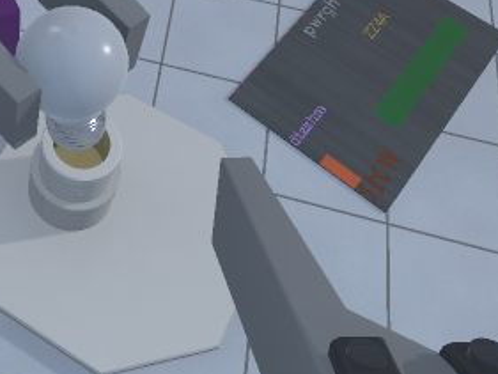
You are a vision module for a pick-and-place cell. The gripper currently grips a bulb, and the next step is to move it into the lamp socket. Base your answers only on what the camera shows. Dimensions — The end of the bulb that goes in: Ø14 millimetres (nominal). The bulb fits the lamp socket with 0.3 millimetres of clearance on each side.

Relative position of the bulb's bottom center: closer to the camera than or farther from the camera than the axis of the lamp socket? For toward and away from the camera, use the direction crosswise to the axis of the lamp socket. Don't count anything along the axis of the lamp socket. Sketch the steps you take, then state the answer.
Bottom at x=75, y=124, lamp socket at x=81, y=142
Gap along the axis ≈ 13.2 mm
Pushed straight in, it lands at x=70, y=149
Its miss has a component of 9.1 px closer to the camera
Scale that way ≈ 3.61 px/mm
Offset = 9.1 / 3.61 = 2.5 mm
=> Closer
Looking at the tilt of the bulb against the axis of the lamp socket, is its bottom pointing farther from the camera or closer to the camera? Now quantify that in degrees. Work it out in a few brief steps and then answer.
Bottom at x=75, y=124
30 mm back along its center line: x=70, y=59
If it were straight, that would be at x=90, y=55
The difference has a component of 7.1 px closer to the camera
At about 4.19 px/mm, that's 7.1 / 4.19 = 1.7 mm
Its tail end leans asin(1.7 / 30) = 3° that way, so its bottom points farther from the camera
=> 3° farther
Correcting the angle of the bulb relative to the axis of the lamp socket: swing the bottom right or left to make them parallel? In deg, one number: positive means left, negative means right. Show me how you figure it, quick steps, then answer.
Bottom at x=75, y=124
30 mm back along its center line: x=70, y=59
If it were straight, that would be at x=90, y=55
The difference has a component of 18.1 px left
At about 5.03 px/mm, that's 18.1 / 5.03 = 3.6 mm
Its tail end leans asin(3.6 / 30) = 7° that way, so its bottom points right
=> +7
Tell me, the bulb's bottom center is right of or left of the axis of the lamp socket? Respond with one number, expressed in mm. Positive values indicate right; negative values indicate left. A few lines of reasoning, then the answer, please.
Bottom at x=75, y=124, lamp socket at x=81, y=142
Gap along the axis ≈ 13.2 mm
Pushed straight in, it lands at x=70, y=149
Its miss has a component of 9.2 px left
Scale that way ≈ 4.04 px/mm
Offset = 9.2 / 4.04 = 2.3 mm
=> -2.3
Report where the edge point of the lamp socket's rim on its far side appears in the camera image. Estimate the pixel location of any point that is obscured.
x=87, y=117
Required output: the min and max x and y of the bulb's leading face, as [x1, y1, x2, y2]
[47, 99, 104, 151]
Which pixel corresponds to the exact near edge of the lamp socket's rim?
x=75, y=168
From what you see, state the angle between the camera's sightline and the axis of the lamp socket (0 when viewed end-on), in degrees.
27
